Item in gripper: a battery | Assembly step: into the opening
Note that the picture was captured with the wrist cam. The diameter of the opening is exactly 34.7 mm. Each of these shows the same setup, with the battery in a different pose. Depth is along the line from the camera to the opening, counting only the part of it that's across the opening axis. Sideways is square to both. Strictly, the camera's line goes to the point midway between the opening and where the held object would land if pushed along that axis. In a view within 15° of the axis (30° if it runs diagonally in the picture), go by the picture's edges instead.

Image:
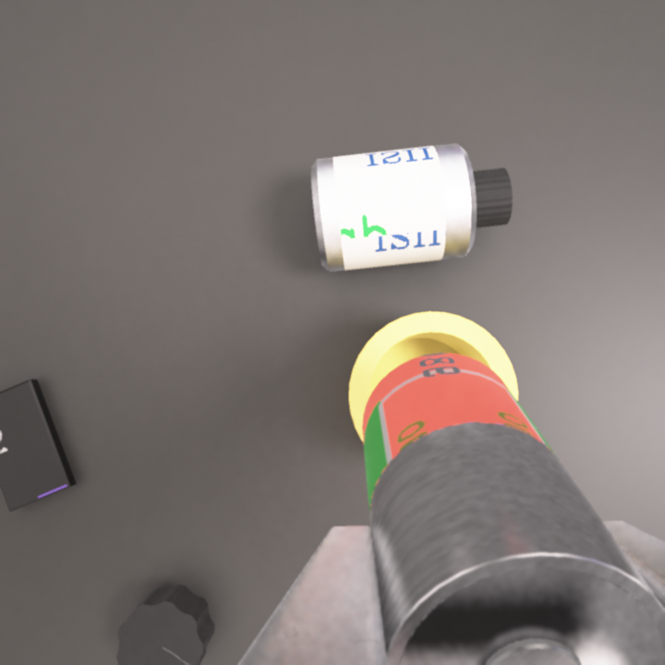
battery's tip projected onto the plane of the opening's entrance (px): (422, 413)
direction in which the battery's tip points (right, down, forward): [0.00, -0.31, 0.95]

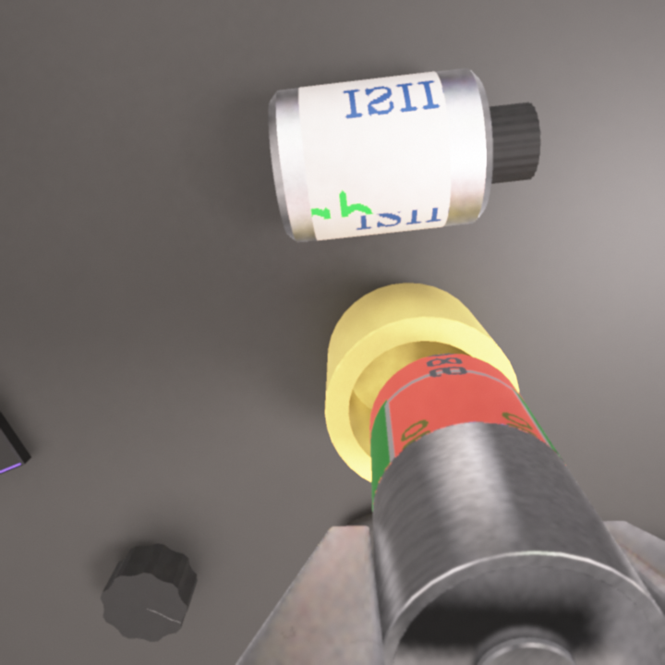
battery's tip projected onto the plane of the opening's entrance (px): (437, 403)
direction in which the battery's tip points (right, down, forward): [0.04, -0.31, 0.95]

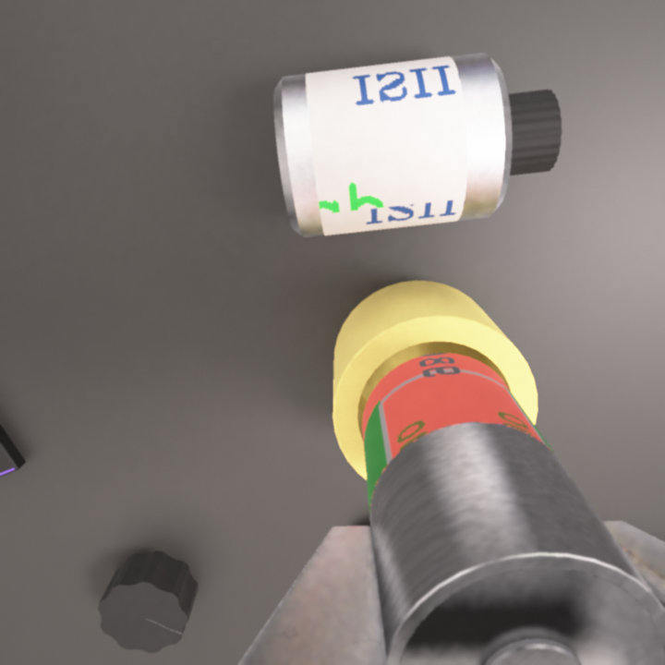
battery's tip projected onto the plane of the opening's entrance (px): (435, 414)
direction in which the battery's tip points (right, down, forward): [0.00, -0.31, 0.95]

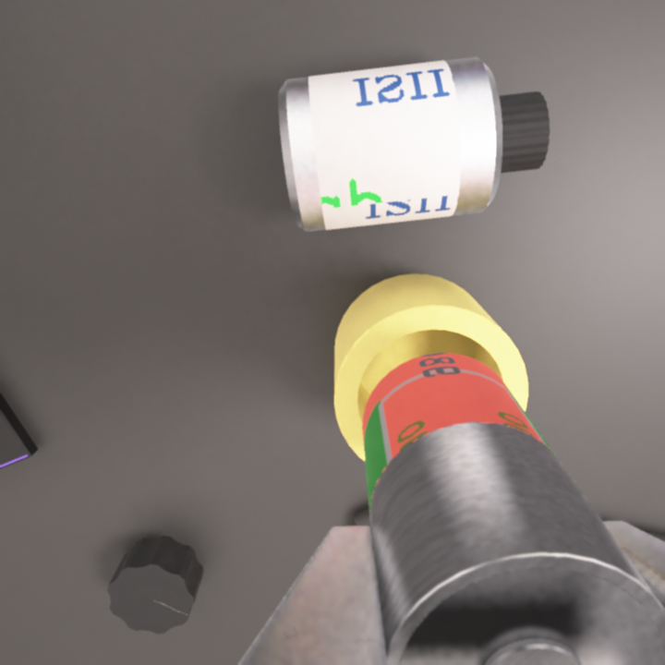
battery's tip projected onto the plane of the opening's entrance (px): (429, 400)
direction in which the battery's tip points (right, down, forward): [0.00, -0.31, 0.95]

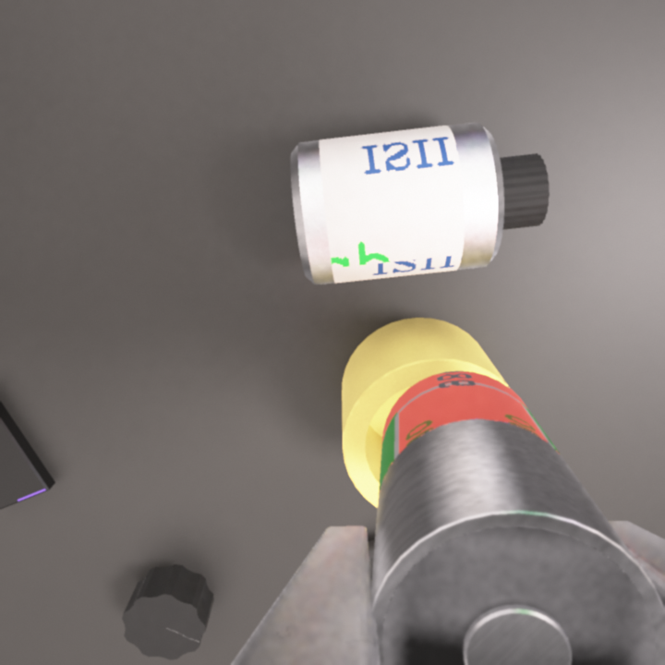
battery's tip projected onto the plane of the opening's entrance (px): (446, 414)
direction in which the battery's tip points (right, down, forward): [0.11, -0.18, 0.98]
